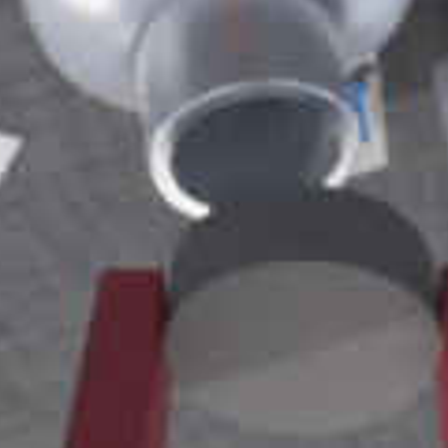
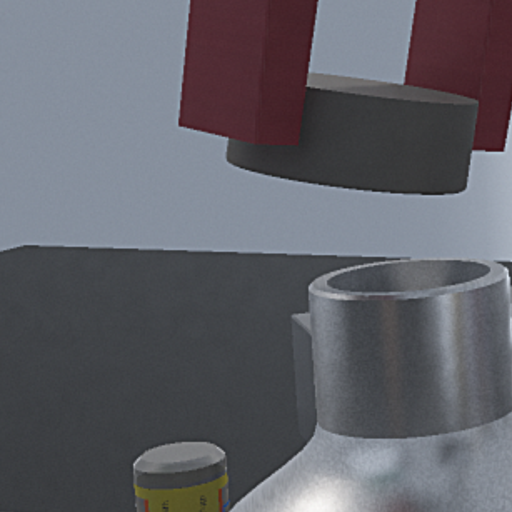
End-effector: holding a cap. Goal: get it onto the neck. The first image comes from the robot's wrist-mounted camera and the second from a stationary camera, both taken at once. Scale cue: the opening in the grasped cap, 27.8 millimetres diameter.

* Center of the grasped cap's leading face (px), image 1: (302, 277)
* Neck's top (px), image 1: (256, 158)
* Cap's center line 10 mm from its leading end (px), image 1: (302, 341)
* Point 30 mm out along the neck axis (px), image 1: (295, 365)
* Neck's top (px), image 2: (409, 275)
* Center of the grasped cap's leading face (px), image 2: (347, 174)
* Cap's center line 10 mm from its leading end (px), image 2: (357, 101)
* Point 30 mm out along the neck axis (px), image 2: (394, 53)
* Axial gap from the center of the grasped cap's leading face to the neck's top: 13.9 mm
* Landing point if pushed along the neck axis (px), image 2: (354, 276)
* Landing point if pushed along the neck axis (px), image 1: (284, 190)

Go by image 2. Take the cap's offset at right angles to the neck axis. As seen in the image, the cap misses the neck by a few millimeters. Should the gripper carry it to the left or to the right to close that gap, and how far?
To the right, 7.3 mm

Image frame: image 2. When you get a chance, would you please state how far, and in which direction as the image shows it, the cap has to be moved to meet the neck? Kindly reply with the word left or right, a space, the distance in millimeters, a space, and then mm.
right 7.3 mm

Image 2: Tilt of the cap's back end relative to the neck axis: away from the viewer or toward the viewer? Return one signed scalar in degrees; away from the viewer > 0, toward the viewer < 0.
1

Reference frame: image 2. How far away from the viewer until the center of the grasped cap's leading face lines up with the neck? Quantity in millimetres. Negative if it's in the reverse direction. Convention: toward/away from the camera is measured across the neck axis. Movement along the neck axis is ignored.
-2.5

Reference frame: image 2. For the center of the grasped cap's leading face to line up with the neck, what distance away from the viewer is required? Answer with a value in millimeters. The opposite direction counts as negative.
-2.5

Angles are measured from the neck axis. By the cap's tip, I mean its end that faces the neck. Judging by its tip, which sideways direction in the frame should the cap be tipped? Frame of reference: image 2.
Right

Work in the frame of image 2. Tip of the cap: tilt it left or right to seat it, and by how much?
Right by 12°

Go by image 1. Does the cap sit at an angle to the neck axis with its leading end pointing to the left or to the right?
Right

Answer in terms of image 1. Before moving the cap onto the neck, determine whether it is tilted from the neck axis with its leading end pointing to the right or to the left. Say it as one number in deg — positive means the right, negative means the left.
8
